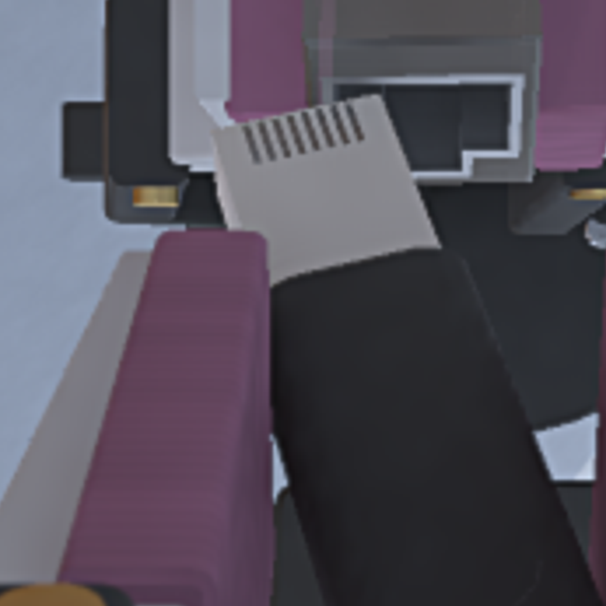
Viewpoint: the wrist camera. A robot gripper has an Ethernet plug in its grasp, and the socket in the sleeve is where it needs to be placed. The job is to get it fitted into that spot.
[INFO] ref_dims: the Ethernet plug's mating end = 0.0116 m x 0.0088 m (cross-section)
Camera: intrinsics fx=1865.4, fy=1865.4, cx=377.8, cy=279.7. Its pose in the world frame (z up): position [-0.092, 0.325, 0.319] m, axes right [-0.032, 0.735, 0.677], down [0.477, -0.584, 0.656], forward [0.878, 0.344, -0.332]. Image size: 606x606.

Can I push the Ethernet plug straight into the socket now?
Not yet. Tilt the Ethernet plug's tail end 16 degrees to the left, pivoting on its tip. Move the Ethernet plug 9 mm to the right. Then push it straight in.
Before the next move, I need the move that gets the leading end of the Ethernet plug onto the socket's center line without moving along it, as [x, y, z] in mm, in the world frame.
[-0.2, 6.3, 5.9]
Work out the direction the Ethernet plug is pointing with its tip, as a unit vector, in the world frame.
[0.16, 0.44, -0.88]
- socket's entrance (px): [422, 117]
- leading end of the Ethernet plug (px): [296, 142]
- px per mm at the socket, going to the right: 14.5
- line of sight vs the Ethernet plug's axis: 49 degrees
